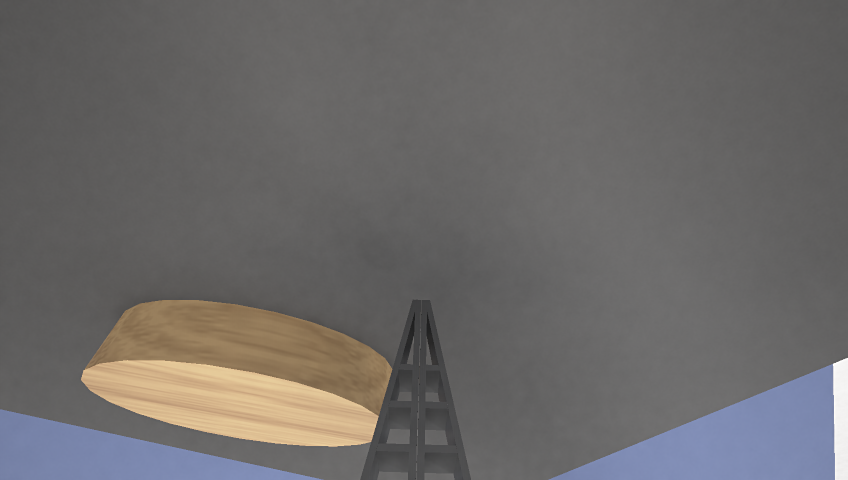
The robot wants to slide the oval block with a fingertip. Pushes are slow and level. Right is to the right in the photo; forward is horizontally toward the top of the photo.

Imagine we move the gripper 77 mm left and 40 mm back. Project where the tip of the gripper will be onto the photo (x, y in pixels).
[234, 368]

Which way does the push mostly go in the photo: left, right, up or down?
left

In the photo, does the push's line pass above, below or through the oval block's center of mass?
Above it

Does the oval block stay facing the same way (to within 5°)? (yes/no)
no

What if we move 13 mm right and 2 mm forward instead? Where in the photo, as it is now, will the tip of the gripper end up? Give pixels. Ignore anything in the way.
[457, 307]

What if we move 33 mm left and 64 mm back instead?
[348, 398]

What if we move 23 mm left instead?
[355, 310]
